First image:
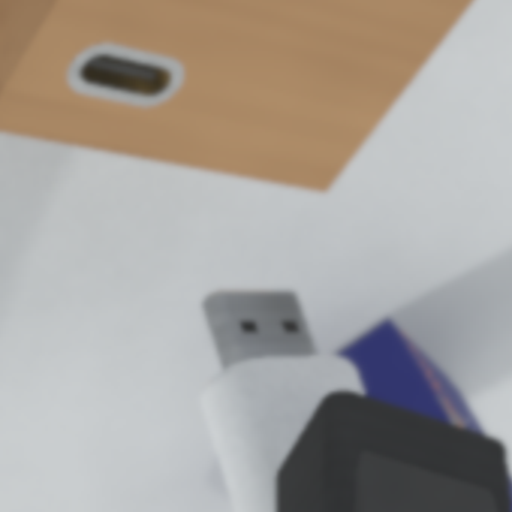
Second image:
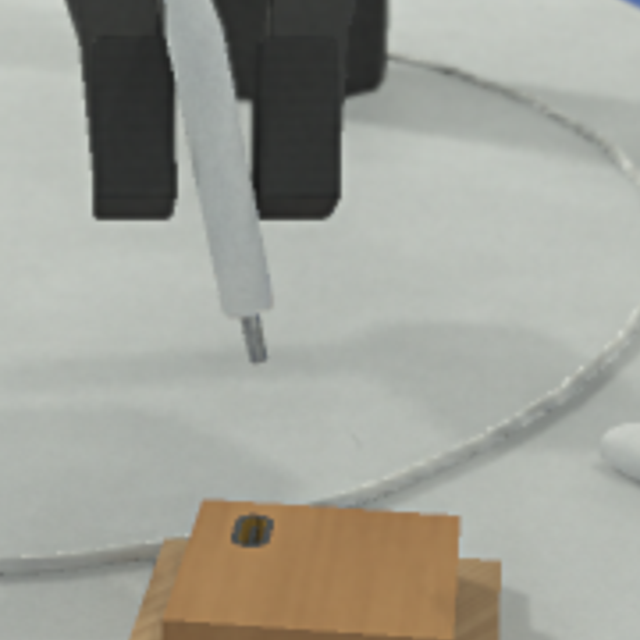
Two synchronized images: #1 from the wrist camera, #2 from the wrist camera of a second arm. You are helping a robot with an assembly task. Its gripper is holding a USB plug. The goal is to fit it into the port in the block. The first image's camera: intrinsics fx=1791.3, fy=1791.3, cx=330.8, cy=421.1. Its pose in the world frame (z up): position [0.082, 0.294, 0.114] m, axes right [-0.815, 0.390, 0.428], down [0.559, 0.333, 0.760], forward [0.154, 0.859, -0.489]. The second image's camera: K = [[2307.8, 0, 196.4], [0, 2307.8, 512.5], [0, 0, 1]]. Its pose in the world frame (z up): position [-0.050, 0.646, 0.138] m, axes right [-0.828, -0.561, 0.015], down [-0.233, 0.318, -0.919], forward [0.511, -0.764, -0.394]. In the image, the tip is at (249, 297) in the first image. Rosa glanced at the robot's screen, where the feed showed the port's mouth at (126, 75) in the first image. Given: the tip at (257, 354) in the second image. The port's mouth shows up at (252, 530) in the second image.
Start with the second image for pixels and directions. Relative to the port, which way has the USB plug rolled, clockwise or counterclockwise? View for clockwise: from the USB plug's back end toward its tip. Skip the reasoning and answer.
Counterclockwise
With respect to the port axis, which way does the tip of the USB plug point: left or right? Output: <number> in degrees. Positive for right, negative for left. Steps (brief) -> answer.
Tip at (257, 354)
30 mm back along its center line: (213, 132)
If it were straight, that would be at (263, 128)
The difference has a component of 49.9 px left
At about 7.94 px/mm, that's 49.9 / 7.94 = 6.3 mm
Its back end leans asin(6.3 / 30) = 12° that way, so its tip points right
Answer: 12
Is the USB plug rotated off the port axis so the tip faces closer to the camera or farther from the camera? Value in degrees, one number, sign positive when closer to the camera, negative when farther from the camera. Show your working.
If it were straight, the USB plug would be seen about 71° from end-on
It's seen about 72° from end-on
Its back end leans 72 - 71 = 1° farther from the camera, so its tip points closer to the camera
Answer: 1
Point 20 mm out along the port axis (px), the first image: (223, 248)
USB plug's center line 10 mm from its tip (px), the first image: (288, 413)
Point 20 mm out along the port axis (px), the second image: (256, 391)
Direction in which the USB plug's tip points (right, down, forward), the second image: [0.19, 0.91, 0.37]
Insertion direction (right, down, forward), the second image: [-0.02, 0.92, 0.39]
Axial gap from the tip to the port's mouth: 25.2 mm
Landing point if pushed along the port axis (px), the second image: (252, 530)
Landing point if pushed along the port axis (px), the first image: (125, 75)
